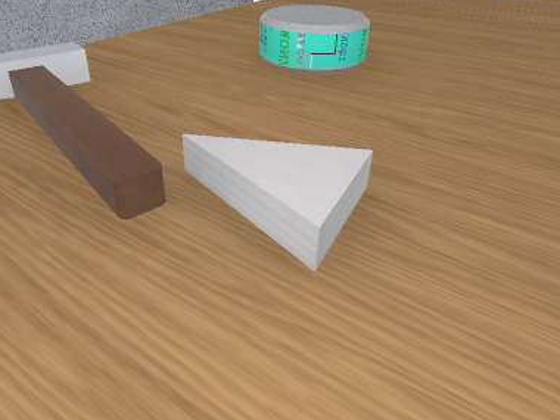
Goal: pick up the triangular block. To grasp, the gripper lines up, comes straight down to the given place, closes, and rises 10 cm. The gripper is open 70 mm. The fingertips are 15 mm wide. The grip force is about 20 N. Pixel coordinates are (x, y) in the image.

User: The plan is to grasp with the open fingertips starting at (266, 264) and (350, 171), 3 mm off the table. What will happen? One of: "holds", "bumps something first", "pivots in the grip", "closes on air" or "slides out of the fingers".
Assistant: holds
